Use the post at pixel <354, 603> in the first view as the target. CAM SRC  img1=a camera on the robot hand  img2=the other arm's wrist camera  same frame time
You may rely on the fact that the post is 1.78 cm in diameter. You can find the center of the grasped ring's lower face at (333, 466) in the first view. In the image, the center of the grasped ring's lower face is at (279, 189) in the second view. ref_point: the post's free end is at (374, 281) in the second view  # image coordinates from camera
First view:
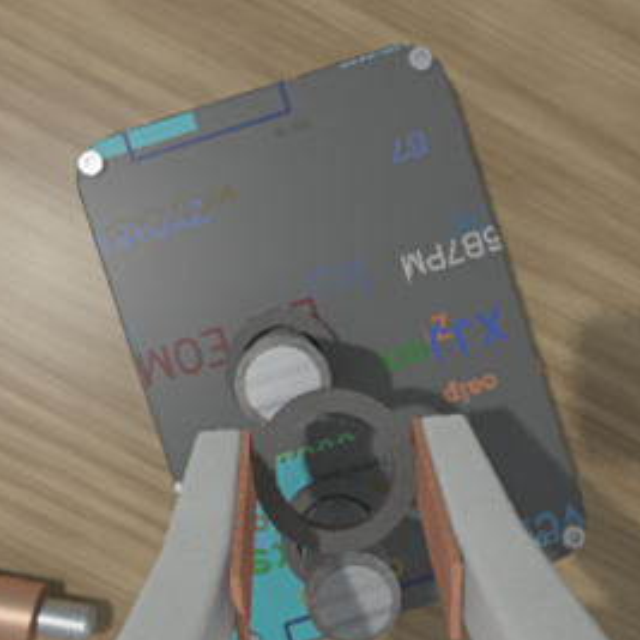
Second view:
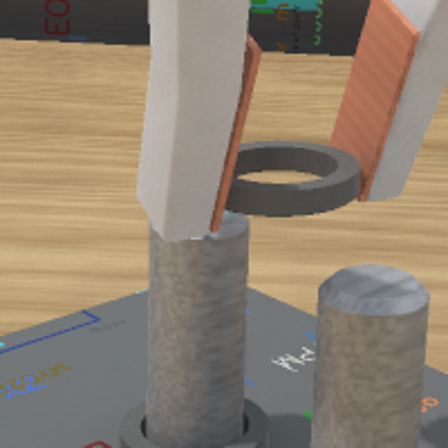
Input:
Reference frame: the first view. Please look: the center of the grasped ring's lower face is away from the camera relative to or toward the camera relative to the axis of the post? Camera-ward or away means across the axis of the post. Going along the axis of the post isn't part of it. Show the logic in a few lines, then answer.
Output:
The first view: leading end at (333, 466), post at (354, 603)
The second view: leading end at (279, 189), post at (374, 281)
Let g be the gap along the axis, d the offset away from the first view's camera, and s the offset to the right in the first view
s ≈ 2.8 mm
In the first view it looks -22.5 mm out along the axis: 0.36 g + 0.93 d - 0.02 s = -22.5
In the second view it looks 14.7 mm out along the axis: 0.92 g - 0.27 d + 0.28 s = 14.7
Solving: g = 7.2 mm, d = -26.9 mm
Answer: Toward
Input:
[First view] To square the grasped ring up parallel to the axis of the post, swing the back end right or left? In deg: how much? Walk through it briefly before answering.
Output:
Leading end at (333, 466)
10 mm back along its center line: (335, 478)
If it were straight, that would be at (337, 478)
The difference has a component of 1.9 px left
At about 6.19 px/mm, that's 1.9 / 6.19 = 0.3 mm
Its back end leans asin(0.3 / 10) = 2° that way, so its leading end points right
Answer: Right, 2 degrees
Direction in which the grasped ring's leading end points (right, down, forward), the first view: [0.01, -0.01, 1.00]
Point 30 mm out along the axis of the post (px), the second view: (385, 98)
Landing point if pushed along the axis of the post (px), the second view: (278, 229)
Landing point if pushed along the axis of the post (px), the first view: (331, 458)
